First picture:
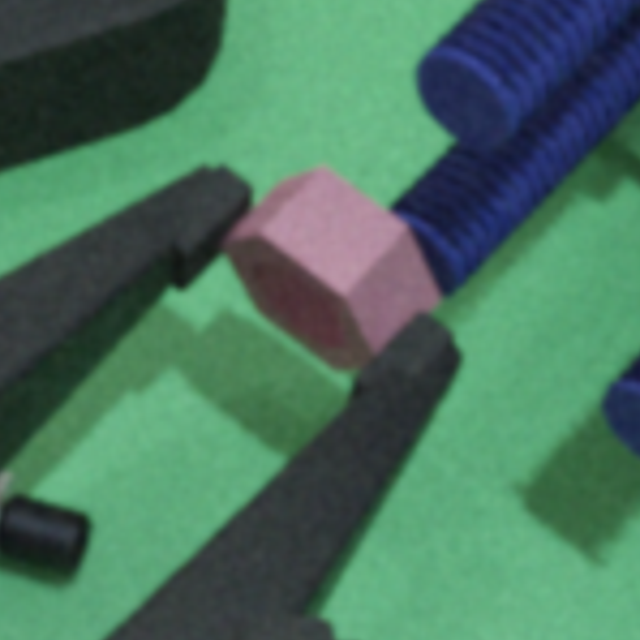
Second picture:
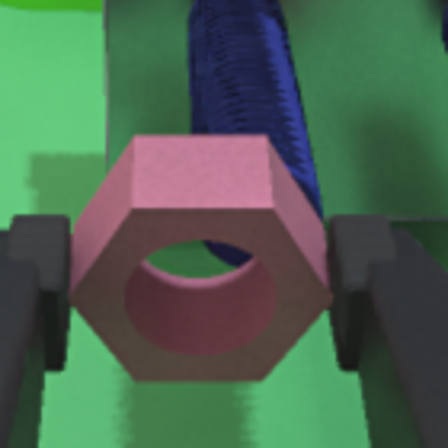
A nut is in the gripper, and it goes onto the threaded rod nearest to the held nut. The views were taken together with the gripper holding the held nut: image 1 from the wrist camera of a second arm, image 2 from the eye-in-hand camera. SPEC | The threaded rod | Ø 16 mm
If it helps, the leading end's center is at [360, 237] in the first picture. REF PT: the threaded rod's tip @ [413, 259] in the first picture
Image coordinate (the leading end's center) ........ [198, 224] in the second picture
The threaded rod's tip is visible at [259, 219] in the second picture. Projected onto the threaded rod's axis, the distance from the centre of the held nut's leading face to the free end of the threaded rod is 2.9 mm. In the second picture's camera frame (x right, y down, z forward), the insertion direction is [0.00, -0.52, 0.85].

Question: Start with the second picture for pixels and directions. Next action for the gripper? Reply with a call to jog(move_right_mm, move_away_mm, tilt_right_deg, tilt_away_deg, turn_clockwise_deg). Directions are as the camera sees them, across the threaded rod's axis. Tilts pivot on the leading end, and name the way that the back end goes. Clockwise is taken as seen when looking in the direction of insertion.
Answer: jog(7.4, 1.8, 1, -7, 0)
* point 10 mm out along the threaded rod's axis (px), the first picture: [369, 304]
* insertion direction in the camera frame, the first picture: [0.67, -0.69, 0.27]
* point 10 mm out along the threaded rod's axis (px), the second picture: [265, 264]
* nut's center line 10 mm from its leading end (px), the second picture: [199, 278]
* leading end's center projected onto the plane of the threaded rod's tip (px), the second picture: [197, 211]
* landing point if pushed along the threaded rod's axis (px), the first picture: [373, 225]
